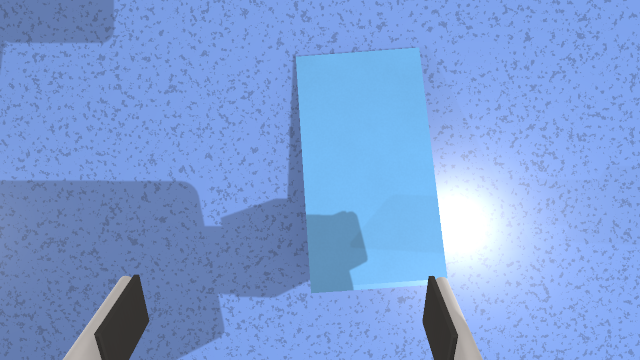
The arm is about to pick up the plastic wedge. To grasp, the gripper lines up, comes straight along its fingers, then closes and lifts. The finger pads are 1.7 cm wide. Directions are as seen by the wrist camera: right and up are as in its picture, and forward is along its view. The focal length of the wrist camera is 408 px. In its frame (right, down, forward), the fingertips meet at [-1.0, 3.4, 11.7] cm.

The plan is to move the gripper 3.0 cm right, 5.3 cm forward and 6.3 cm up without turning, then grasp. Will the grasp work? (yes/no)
yes

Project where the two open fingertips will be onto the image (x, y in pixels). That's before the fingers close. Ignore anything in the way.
[272, 109] and [465, 110]

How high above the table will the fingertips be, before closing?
1.0 cm

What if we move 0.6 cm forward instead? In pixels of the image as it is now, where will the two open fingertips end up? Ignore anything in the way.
[153, 292] and [420, 293]

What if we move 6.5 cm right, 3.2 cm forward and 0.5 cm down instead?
[360, 287] and [579, 288]

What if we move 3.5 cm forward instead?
[185, 270] and [401, 271]

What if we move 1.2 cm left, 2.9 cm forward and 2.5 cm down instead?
[144, 345] and [369, 346]
